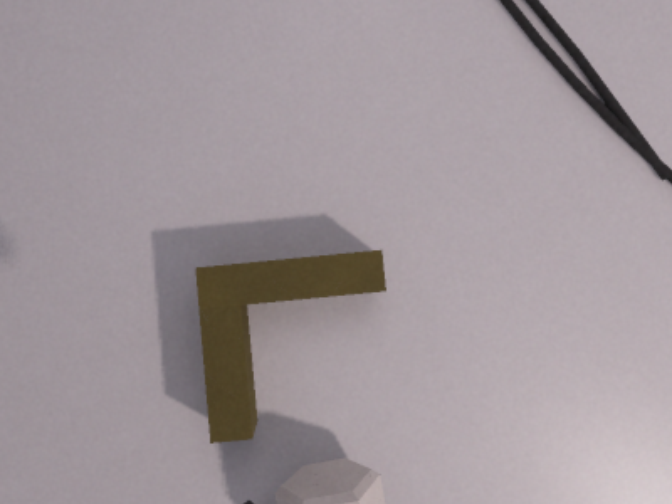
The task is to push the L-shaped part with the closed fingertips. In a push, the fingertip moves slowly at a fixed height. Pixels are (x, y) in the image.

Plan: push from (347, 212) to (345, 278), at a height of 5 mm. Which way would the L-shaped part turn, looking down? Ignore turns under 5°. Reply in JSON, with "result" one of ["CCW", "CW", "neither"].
{"result": "CW"}
